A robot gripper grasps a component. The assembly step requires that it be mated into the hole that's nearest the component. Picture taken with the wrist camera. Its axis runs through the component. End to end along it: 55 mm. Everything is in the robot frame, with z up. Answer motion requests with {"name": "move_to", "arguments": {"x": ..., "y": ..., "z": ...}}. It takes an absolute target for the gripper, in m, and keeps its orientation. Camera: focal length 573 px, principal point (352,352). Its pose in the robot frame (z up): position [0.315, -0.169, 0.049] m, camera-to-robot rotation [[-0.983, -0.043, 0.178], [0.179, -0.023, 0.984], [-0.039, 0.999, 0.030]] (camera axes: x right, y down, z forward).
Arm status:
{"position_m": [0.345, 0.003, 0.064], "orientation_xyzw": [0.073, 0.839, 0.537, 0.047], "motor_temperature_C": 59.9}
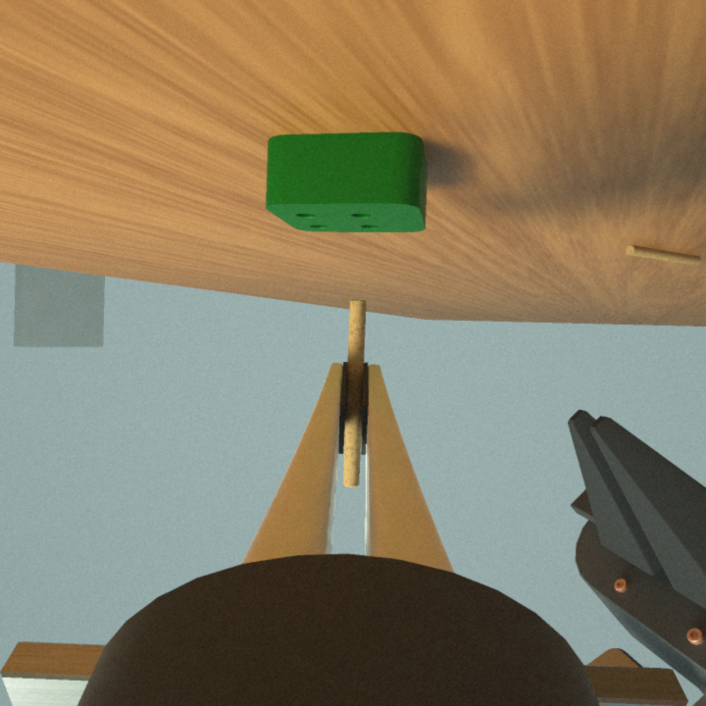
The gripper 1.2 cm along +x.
{"name": "move_to", "arguments": {"x": 0.357, "y": 0.003, "z": 0.064}}
